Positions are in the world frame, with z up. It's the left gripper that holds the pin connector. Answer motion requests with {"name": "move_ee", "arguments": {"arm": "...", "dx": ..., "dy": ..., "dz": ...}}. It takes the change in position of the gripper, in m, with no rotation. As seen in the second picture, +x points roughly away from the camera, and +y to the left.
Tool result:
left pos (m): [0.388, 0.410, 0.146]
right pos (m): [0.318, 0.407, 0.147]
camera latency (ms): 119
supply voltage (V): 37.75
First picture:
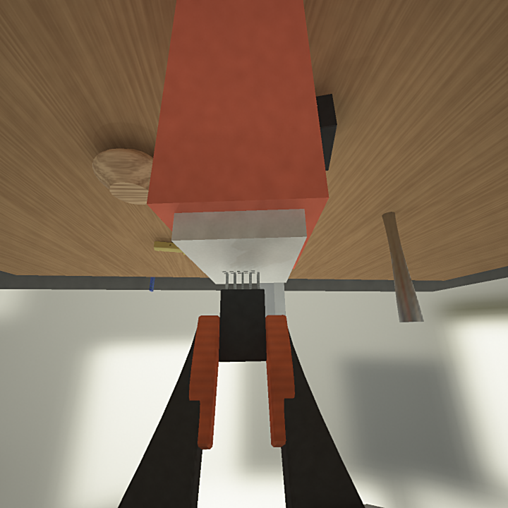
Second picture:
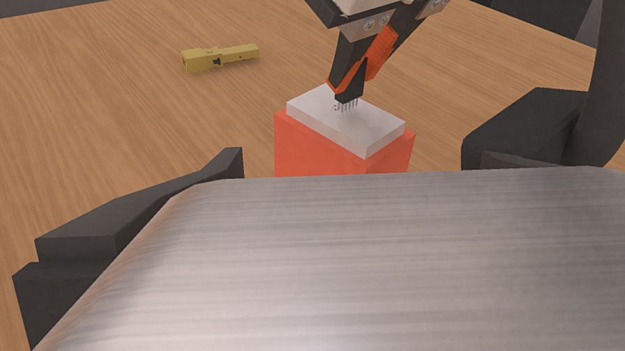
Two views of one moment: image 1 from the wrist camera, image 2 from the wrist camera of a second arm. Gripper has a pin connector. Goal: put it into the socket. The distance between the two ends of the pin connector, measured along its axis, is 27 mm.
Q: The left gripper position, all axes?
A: [0.388, 0.410, 0.146]
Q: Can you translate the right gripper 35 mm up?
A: {"name": "move_ee", "arguments": {"arm": "right", "dx": 0.000, "dy": 0.000, "dz": 0.035}}
